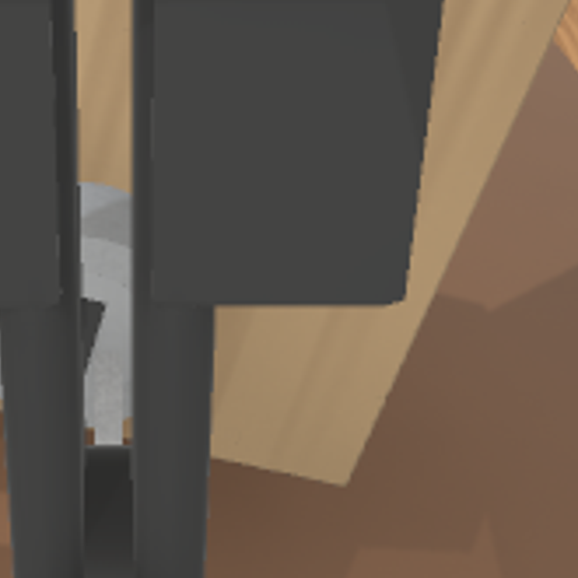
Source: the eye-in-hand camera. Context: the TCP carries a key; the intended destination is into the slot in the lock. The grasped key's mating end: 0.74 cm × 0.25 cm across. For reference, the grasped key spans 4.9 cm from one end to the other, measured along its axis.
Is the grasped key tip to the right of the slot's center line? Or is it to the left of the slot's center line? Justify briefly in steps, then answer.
Tip at (108, 361), slot at (78, 336)
Gap along the axis ≈ 1.1 mm
Pushed straight in, it lands at (108, 355)
Its miss has a component of 30.0 px right
Scale that way ≈ 10.81 px/mm
Offset = 30.0 / 10.81 = 2.8 mm
Answer: right
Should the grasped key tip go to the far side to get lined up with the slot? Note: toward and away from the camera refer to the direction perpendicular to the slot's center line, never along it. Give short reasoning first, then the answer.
Tip at (108, 361), slot at (78, 336)
Gap along the axis ≈ 1.1 mm
Pushed straight in, it lands at (108, 355)
Its miss has a component of 18.5 px to the far side
Scale that way ≈ 9.23 px/mm
Offset = 18.5 / 9.23 = 2.0 mm
Answer: no
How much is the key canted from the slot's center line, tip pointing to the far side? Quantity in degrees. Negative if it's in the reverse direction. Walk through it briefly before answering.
If it were straight, the key would be seen about 34° from end-on
It's seen about 34° from end-on
Its tail end leans 34 - 34 = 0°
Answer: 0
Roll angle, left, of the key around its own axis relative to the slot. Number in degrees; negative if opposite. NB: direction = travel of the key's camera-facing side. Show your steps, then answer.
Across its tip, its midline runs from (95, 362) to (121, 361)
Matched to the slot, that would run from (95, 359) to (121, 364)
So it's rolled about 16° left
Answer: 16
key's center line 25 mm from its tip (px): (109, 533)
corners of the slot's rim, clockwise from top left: (72, 294), (107, 303), (84, 376), (50, 369)
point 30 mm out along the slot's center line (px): (75, 545)
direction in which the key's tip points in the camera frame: [-0.01, -0.70, 0.72]
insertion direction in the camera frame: [-0.01, -0.70, 0.72]
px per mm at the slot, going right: 10.9
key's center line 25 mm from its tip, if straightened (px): (109, 533)
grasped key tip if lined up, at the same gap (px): (78, 343)
